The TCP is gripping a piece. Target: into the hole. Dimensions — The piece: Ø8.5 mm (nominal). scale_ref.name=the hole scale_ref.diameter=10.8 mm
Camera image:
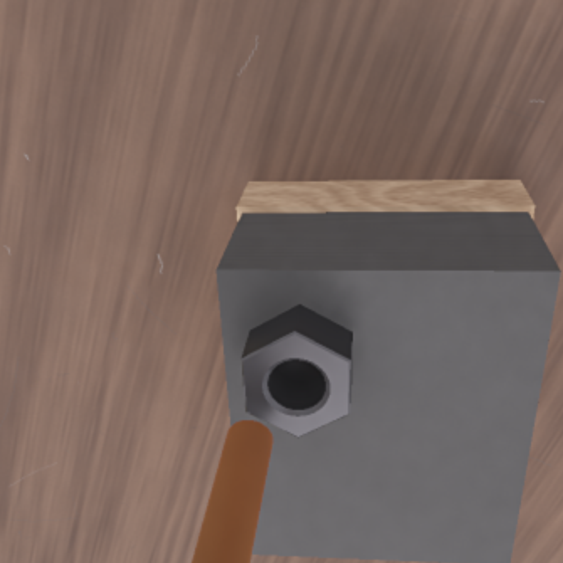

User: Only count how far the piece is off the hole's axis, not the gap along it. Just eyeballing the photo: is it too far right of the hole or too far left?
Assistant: It's too far left.
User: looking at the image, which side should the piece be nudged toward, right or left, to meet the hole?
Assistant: right
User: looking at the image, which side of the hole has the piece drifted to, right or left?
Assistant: left
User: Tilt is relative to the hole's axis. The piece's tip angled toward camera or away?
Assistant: toward
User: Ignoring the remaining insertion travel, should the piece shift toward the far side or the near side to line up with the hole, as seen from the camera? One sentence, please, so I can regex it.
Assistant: It should shift toward the near side.
